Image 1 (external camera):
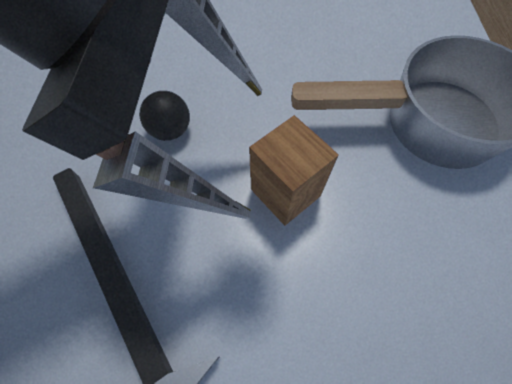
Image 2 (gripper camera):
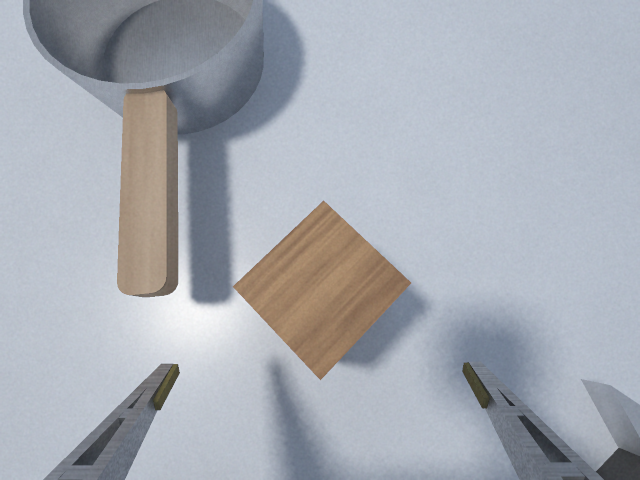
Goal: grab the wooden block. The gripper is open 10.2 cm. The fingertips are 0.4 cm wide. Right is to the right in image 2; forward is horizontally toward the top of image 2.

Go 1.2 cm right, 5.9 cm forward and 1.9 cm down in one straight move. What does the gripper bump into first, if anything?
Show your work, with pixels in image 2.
Path of the gripper's tip: (320, 367) to (346, 225)
Height above the table: 7.4 cm to 5.5 cm
Nothing is in the way.
Answer: Nothing
